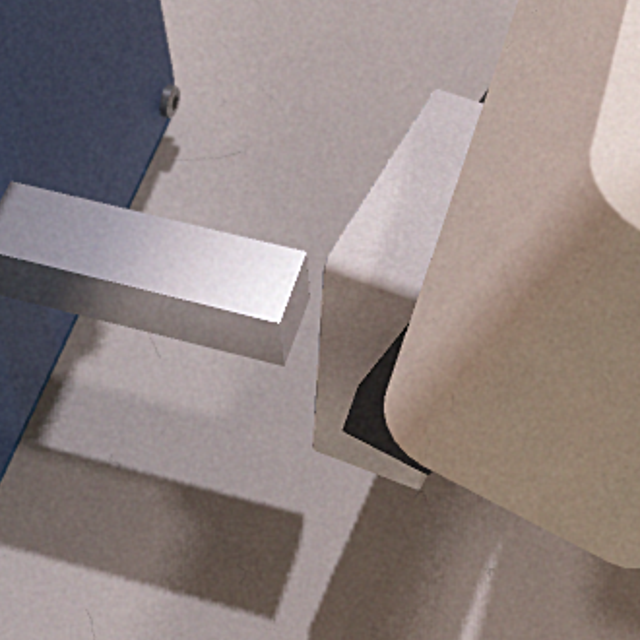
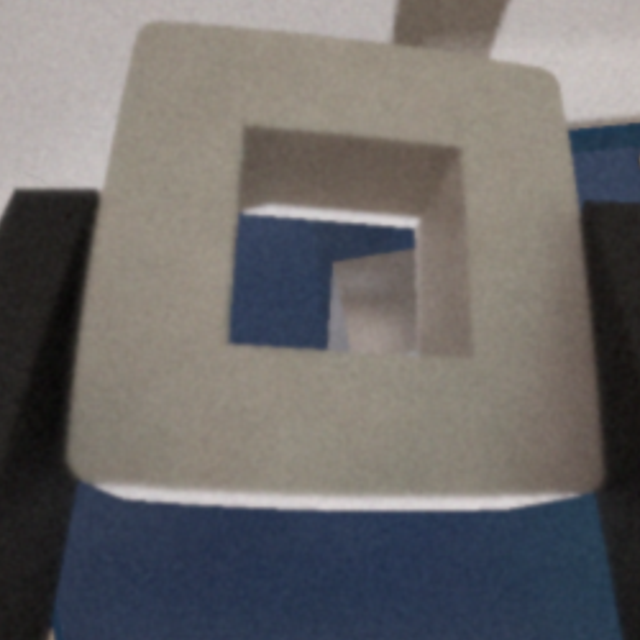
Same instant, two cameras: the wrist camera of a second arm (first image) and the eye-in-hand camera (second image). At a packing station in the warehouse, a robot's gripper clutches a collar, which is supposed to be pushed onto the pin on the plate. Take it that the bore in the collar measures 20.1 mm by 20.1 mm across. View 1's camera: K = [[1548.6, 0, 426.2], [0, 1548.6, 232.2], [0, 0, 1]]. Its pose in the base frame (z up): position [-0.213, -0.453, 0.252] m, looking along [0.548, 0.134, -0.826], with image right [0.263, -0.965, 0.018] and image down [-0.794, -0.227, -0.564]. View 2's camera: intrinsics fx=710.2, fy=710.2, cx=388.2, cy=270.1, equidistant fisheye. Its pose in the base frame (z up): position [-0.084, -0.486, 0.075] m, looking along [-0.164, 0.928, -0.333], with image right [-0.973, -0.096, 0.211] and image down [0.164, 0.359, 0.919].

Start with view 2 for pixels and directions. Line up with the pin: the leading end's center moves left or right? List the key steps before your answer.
Leading end at [325, 304], pin at [395, 302]
Gap along the axis ≈ 9.9 mm
Pushed straight on, it lands at [324, 330]
Its miss has a component of 64.2 px left
Scale that way ≈ 8.28 px/mm
Offset = 64.2 / 8.28 = 7.8 mm
Answer: right
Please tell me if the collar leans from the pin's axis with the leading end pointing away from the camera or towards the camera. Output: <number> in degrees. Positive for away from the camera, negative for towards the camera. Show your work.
Leading end at [325, 304]
10 mm back along its center line: [339, 270]
If it were straight, that would be at [327, 271]
The difference has a component of 3.8 px away from the camera
At about 10.02 px/mm, that's 3.8 / 10.02 = 0.4 mm
Its rear end leans asin(0.4 / 10) = 2° that way, so its leading end points towards the camera
Answer: -2
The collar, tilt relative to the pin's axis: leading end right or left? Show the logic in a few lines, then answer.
Leading end at [325, 304]
10 mm back along its center line: [339, 270]
If it were straight, that would be at [327, 271]
The difference has a component of 12.1 px right
At about 10.7 px/mm, that's 12.1 / 10.7 = 1.1 mm
Its rear end leans asin(1.1 / 10) = 6° that way, so its leading end points left
Answer: left
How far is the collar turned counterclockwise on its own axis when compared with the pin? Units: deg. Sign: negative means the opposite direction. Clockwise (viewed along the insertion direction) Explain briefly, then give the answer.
Across its leading end, its midline runs from [124, 290] to [514, 316]
Matched to the pin, that would run from [124, 331] to [508, 279]
So it's rolled about 12° clockwise
Answer: -12
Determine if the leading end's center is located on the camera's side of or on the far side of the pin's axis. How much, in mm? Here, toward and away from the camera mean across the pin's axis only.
camera's side, 5.3 mm
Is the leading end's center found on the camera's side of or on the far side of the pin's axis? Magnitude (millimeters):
camera's side, 5.3 mm
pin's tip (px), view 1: [295, 309]
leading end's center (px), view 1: [374, 269]
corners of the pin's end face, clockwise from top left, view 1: [306, 252], [310, 297], [284, 366], [279, 323]
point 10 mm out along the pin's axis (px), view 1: [358, 325]
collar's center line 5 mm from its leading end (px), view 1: [404, 279]
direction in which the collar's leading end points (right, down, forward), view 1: [-0.93, -0.32, 0.20]
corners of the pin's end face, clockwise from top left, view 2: [333, 262], [434, 245], [459, 343], [353, 363]
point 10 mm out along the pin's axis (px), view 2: [405, 273]
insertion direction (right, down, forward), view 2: [-0.10, 0.36, 0.93]
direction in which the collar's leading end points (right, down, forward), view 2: [-0.21, 0.37, 0.90]
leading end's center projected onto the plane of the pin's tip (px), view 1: [312, 254]
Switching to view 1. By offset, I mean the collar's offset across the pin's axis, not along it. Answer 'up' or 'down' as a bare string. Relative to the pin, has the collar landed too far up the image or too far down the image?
up
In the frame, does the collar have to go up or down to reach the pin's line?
It has to go down in the frame.
